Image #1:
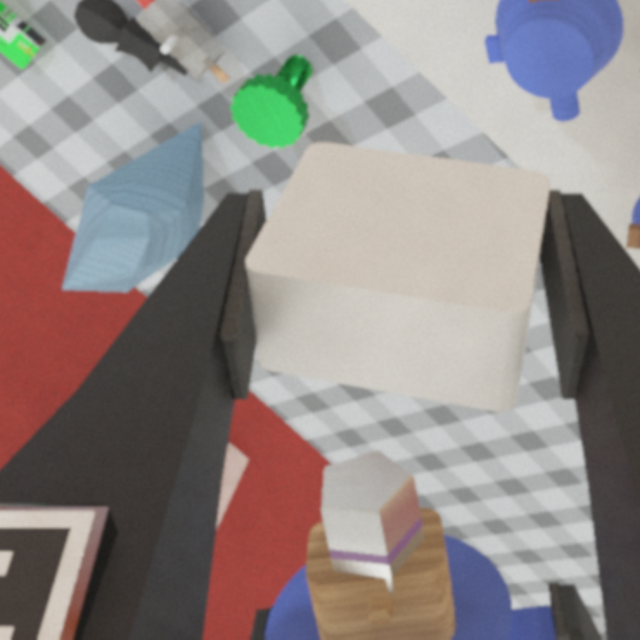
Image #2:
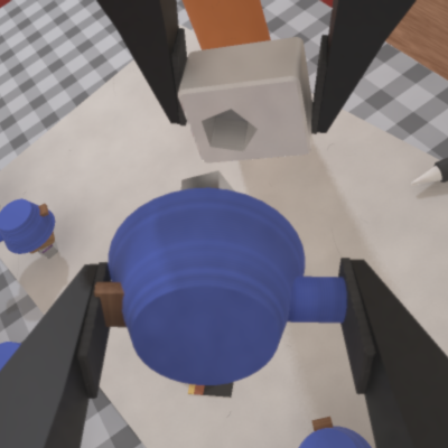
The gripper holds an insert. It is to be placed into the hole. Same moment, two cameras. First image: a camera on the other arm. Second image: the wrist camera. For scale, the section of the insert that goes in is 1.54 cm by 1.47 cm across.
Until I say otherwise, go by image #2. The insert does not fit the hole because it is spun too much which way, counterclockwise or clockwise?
clockwise
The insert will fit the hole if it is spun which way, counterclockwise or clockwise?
counterclockwise
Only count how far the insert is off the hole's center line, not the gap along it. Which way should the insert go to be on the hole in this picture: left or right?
right
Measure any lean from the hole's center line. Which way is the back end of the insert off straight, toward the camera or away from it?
Toward the camera, by 16.4°.
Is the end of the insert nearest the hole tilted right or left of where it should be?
left
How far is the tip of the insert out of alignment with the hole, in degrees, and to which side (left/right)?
5.6 degrees, left
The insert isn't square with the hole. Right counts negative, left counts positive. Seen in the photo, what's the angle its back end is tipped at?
-5.6°
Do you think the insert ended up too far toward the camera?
Yes
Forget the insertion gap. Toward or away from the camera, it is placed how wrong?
Too much toward the camera
